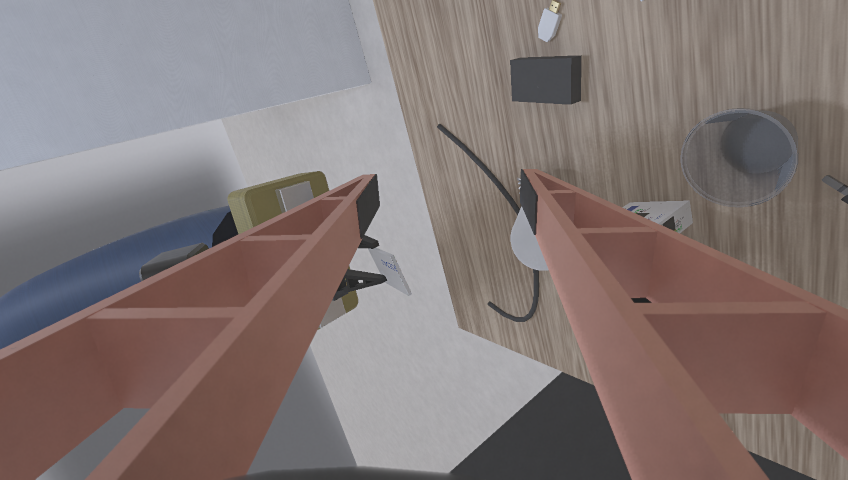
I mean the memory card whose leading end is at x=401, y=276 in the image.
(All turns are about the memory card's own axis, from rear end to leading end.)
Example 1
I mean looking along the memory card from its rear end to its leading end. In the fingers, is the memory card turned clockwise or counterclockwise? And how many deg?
Clockwise, 12°
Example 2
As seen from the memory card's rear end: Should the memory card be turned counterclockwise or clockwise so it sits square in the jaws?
Counterclockwise
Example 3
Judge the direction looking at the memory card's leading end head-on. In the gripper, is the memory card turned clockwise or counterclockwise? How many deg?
Counterclockwise, 12°
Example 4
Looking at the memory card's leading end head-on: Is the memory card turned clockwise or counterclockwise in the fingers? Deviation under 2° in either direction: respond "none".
Counterclockwise
